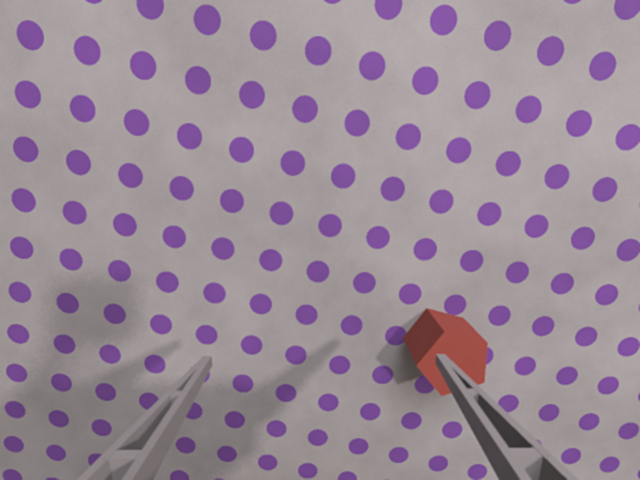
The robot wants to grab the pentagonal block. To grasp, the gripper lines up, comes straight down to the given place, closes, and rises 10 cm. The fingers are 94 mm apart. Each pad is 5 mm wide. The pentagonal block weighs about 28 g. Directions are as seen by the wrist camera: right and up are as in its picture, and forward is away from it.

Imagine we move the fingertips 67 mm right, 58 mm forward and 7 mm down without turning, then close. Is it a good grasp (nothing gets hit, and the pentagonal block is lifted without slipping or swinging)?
Yes.

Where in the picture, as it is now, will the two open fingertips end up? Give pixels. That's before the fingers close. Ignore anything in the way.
(355, 334) and (510, 333)
